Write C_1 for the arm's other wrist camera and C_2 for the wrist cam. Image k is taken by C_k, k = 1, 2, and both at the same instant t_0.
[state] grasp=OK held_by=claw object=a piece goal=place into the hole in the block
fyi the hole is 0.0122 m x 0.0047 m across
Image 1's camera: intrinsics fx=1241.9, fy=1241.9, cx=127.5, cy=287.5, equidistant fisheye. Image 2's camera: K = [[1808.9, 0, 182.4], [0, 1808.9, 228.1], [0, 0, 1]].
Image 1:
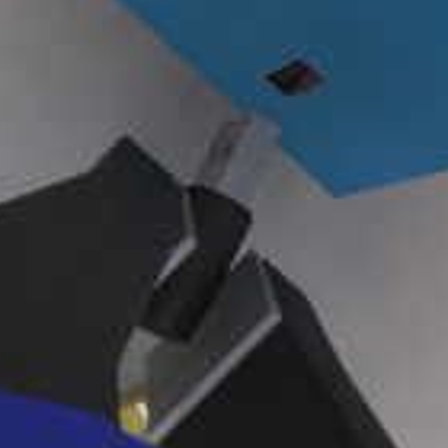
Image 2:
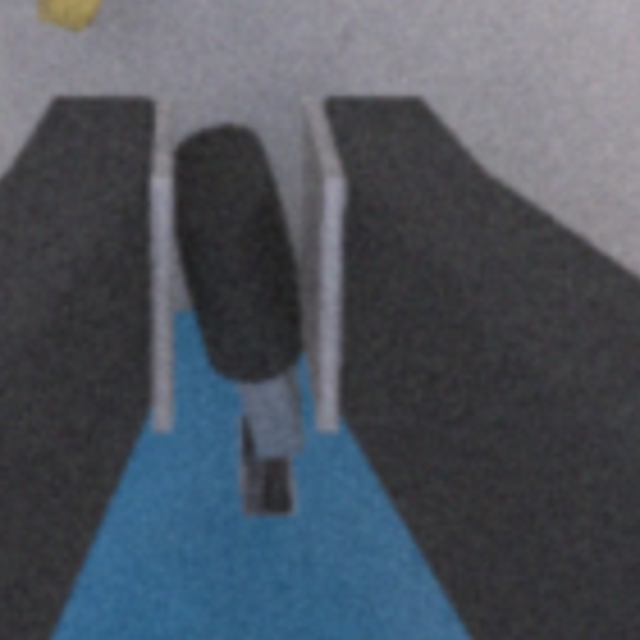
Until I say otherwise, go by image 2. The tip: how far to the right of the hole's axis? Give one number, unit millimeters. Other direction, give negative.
+1.0
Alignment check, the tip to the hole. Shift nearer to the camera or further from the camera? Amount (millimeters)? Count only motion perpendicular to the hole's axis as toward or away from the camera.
further, 0.6 mm
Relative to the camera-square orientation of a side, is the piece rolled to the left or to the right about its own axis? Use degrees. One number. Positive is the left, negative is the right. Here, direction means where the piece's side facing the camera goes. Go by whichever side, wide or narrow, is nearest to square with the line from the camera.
+9
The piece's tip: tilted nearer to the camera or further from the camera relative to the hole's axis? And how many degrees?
nearer, 3°
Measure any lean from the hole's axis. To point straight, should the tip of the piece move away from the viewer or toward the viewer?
away
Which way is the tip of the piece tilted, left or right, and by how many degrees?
Right, 13 degrees
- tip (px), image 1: (253, 123)
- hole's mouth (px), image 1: (294, 79)
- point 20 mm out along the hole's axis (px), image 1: (210, 187)
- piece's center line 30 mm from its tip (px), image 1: (153, 324)
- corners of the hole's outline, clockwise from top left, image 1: (264, 76), (301, 58), (326, 82), (288, 99)
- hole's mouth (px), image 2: (266, 464)
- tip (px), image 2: (279, 411)
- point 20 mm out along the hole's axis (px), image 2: (273, 334)
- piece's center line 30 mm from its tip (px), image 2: (218, 181)
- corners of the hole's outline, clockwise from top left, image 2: (241, 417), (286, 417), (292, 513), (245, 513)
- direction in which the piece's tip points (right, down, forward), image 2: [0.21, 0.74, 0.64]
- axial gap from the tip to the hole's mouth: 9.4 mm
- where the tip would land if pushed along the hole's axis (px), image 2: (275, 469)
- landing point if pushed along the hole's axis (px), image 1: (291, 73)
